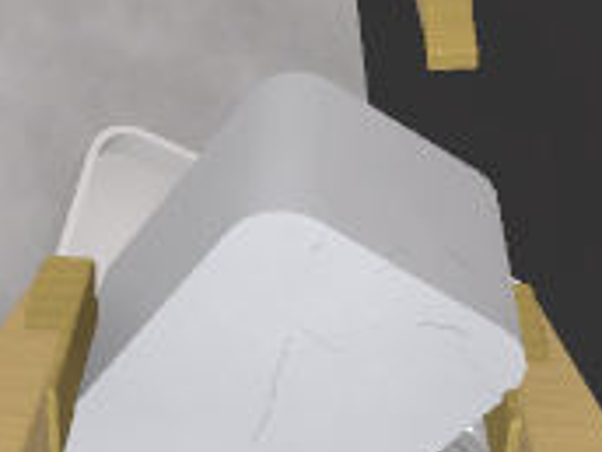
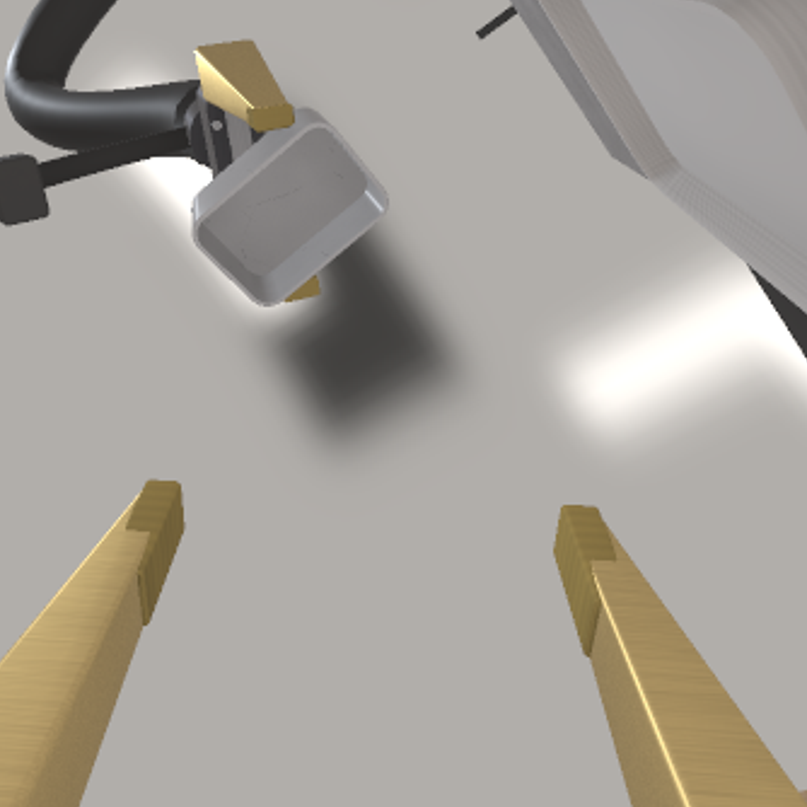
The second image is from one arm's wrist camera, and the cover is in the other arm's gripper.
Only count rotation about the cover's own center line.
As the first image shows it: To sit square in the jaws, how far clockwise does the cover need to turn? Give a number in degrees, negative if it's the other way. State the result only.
-31.8
